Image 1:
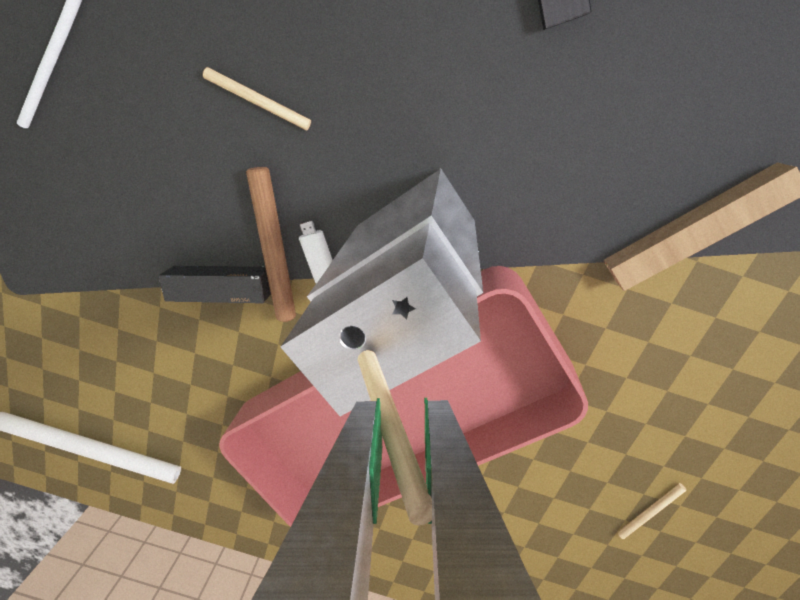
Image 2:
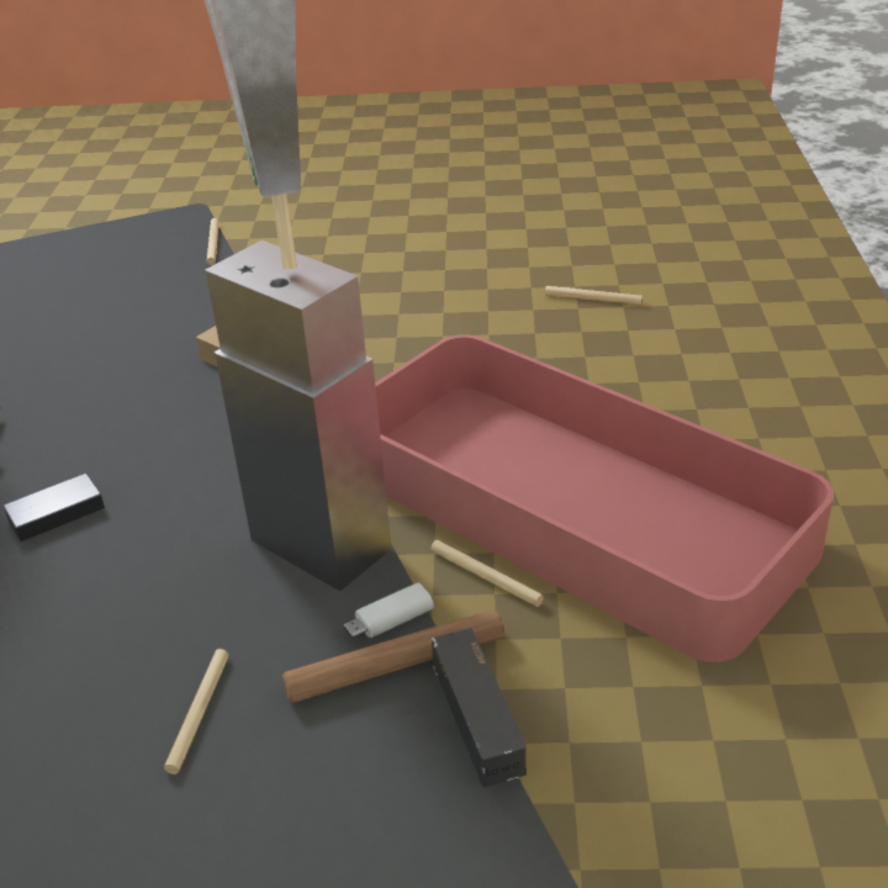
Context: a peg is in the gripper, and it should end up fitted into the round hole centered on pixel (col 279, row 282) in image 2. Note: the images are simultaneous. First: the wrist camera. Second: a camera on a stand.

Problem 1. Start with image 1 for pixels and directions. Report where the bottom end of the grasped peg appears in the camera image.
[366, 358]

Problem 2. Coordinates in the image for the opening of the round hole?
[352, 337]

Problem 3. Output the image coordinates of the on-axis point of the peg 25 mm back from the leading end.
[385, 410]

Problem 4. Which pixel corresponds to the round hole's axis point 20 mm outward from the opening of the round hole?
[337, 374]

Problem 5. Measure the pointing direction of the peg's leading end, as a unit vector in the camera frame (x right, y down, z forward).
[-0.25, -0.42, 0.87]

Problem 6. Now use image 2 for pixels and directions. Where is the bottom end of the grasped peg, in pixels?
[290, 268]

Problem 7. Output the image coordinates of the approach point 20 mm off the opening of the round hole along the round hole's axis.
[272, 234]

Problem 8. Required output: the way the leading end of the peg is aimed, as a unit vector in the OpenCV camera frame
[0.11, 0.95, 0.28]

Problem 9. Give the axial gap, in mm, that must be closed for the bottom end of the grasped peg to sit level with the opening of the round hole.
2.8 mm

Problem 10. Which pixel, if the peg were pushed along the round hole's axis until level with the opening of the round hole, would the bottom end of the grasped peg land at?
[291, 274]

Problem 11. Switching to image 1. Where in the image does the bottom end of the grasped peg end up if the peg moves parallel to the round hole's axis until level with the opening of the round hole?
[368, 353]

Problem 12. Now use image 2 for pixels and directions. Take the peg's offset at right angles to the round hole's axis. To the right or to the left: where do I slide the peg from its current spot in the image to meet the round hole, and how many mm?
To the left, 4.8 mm

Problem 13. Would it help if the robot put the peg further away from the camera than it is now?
No

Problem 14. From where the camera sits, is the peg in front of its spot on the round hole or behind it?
behind

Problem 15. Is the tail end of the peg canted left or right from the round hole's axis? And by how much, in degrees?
0°

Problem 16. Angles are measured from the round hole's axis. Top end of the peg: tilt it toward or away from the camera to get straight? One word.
toward

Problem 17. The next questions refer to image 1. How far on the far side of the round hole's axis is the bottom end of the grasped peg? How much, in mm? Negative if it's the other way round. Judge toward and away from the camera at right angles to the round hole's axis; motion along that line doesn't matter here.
3.4

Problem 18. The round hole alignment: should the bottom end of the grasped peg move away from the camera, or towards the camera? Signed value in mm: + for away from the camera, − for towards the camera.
-3.4

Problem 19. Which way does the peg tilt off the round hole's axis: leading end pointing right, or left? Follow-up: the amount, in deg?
20° left

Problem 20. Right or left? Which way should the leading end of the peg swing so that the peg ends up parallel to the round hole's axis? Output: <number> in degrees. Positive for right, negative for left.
20
